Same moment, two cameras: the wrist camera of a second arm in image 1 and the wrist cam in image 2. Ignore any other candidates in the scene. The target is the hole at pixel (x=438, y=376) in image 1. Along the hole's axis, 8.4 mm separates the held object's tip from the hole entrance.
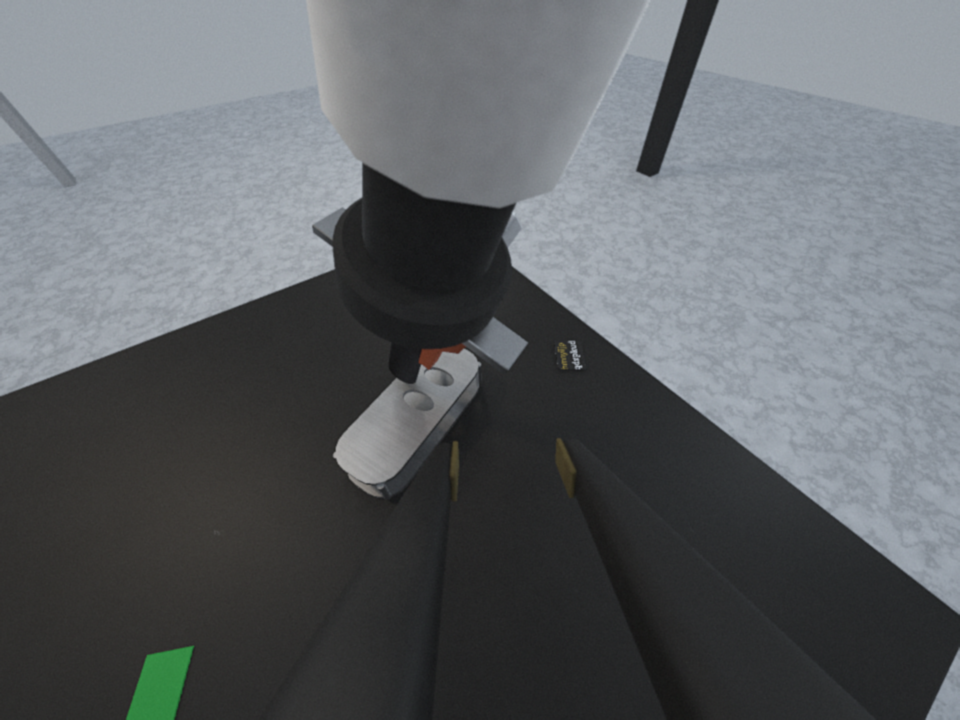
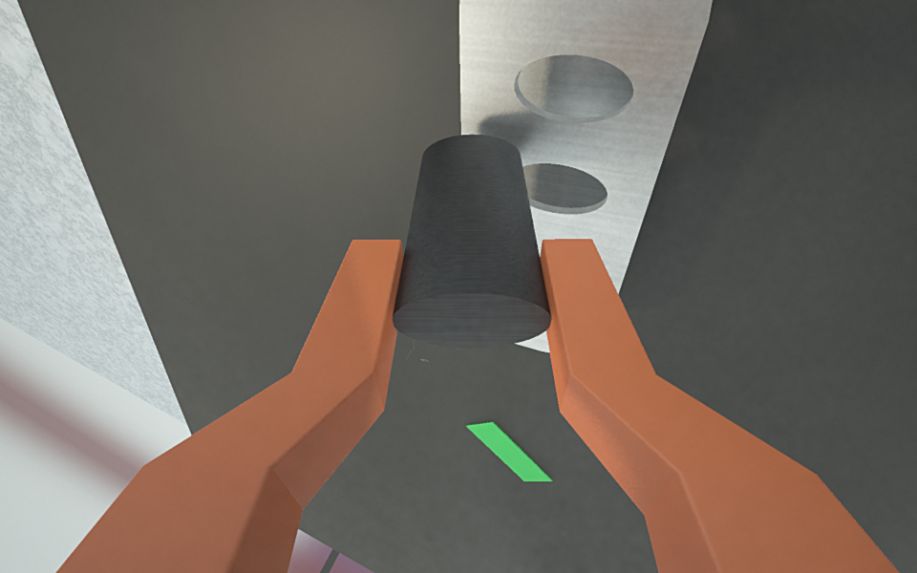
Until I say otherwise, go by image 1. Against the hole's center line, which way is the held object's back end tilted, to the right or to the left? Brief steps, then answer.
Tip at (402, 372)
30 mm back along its center line: (406, 353)
If it were straight, that would be at (394, 345)
The difference has a component of 10.2 px to the right
At about 1.52 px/mm, that's 10.2 / 1.52 = 6.7 mm
Its back end leans asin(6.7 / 30) = 13° that way, so its tip points to the left
So: right
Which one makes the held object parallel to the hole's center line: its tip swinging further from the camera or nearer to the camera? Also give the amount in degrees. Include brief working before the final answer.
Tip at (402, 372)
30 mm back along its center line: (406, 353)
If it were straight, that would be at (394, 345)
The difference has a component of 8.6 px nearer to the camera
At about 1.09 px/mm, that's 8.6 / 1.09 = 7.9 mm
Its back end leans asin(7.9 / 30) = 15° that way, so its tip points further from the camera
So: 15° nearer
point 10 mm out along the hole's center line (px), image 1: (437, 368)
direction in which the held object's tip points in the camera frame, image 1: [-0.27, 0.46, 0.85]
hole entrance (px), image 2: (571, 90)
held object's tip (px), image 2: (471, 158)
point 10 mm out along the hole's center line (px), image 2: (562, 105)
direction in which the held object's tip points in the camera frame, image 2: [0.02, -0.68, 0.73]
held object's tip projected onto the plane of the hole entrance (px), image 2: (482, 145)
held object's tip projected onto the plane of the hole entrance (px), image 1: (404, 379)
